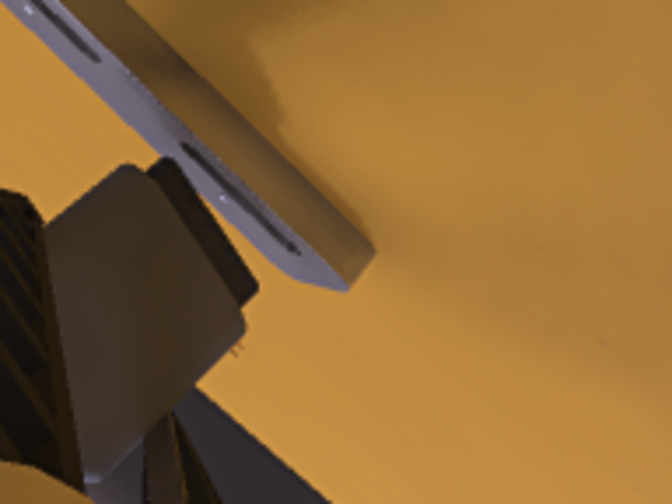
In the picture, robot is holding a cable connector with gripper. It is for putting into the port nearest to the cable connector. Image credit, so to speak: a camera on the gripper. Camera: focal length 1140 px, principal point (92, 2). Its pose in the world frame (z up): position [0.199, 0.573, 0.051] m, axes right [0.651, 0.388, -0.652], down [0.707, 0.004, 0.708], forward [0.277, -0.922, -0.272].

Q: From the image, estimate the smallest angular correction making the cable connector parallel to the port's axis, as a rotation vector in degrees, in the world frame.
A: [14, 16, 0]

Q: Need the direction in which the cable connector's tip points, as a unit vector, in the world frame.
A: [0.27, -0.25, -0.93]

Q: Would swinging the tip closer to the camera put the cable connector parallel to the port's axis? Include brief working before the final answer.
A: If it were straight, the cable connector would be seen about 79° from end-on
It's seen about 59° from end-on
Its tail end leans 79 - 59 = 20° closer to the camera, so its tip points farther from the camera
Answer: yes

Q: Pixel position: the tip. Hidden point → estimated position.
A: (208, 224)

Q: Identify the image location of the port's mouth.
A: (239, 198)

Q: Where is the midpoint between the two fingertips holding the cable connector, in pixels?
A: (92, 320)

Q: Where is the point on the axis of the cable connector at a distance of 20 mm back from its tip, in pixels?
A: (125, 299)

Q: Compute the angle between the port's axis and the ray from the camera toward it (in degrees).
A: 77

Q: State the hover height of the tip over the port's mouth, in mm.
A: 6.2

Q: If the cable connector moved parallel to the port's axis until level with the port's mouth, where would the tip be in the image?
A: (232, 195)

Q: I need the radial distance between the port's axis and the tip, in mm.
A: 1.9
